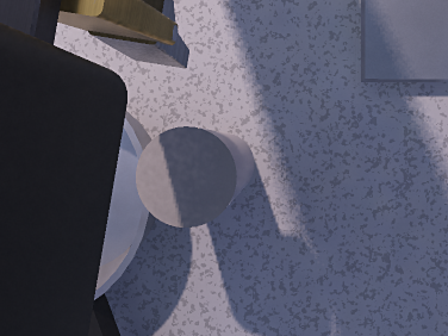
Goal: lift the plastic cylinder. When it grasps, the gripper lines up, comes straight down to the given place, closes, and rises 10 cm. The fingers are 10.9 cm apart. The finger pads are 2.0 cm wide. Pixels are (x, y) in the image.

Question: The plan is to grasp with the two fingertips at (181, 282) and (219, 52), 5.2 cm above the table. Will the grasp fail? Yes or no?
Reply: No
